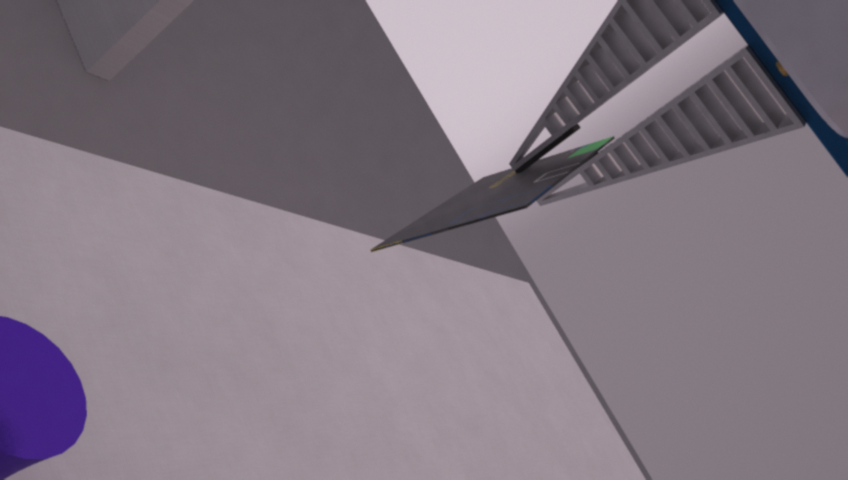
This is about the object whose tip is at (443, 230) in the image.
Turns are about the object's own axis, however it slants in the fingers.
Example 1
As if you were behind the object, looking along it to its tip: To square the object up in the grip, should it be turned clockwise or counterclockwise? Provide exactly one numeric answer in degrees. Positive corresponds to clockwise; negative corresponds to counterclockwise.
18.0

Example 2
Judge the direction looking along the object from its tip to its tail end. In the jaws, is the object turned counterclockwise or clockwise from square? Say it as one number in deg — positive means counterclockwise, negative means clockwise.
-18.0
